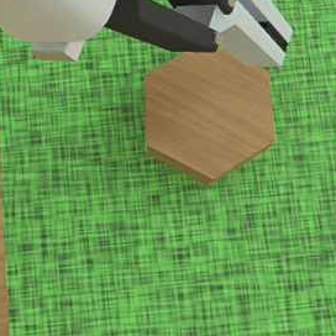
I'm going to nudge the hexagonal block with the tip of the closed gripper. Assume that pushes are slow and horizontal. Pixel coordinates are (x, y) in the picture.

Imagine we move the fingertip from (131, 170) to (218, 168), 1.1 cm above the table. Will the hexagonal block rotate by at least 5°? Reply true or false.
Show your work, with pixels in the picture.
In the picture, it goes mostly right.
The center of mass is at (206, 113).
The push's line passes below the center of mass.
Pushing right, below the center of mass, turns it counterclockwise.
Answer: true
